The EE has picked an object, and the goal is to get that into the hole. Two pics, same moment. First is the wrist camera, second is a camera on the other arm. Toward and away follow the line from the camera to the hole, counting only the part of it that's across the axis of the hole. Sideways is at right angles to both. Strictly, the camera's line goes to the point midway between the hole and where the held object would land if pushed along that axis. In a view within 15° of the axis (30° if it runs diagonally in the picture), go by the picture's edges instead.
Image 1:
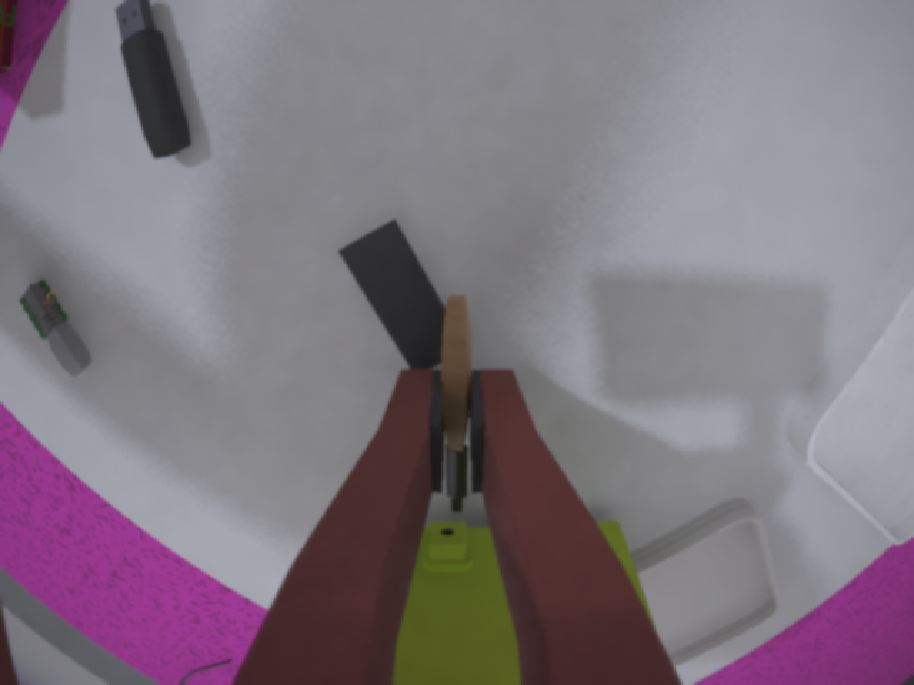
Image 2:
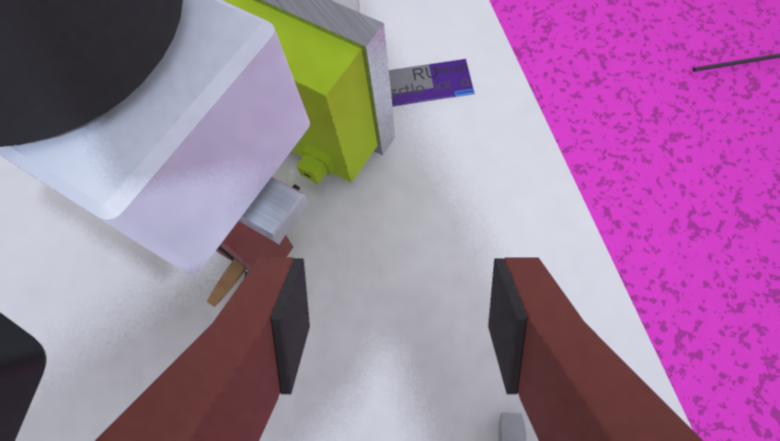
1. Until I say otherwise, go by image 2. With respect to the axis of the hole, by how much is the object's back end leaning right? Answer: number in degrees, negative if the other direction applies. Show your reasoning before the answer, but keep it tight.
Leading end at [297, 186]
50 mm back along its center line: [230, 277]
If it were straight, that would be at [230, 277]
The difference has a component of 0.0 px left
At about 2.39 px/mm, that's 0.0 / 2.39 = 0.0 mm
Its back end leans asin(0.0 / 50) = 0° that way
So: 0
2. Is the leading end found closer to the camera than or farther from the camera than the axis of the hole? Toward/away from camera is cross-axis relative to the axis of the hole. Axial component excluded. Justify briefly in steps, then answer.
Image 2: leading end at [297, 186], hole at [307, 175]
Image 1: leading end at [456, 509], hole at [447, 532]
Let g be the gap along the axis, d the offset away from image 2's camera, and s the offset to the right in image 2
s ≈ -0.7 mm
In image 2 it looks 6.6 mm out along the axis: 0.96 g + 0.28 d = 6.6
In image 1 it looks 2.9 mm across the axis (right is positive): 0.47 d - 0.88 s = 2.9
Solving: g = 5.5 mm, d = 4.9 mm
So: Farther
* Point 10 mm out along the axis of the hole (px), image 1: [446, 508]
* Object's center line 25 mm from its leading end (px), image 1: [456, 441]
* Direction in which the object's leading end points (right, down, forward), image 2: [0.51, -0.81, 0.30]
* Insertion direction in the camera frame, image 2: [0.51, -0.81, 0.30]
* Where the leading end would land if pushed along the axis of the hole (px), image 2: [304, 176]
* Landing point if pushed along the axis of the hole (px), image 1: [456, 522]
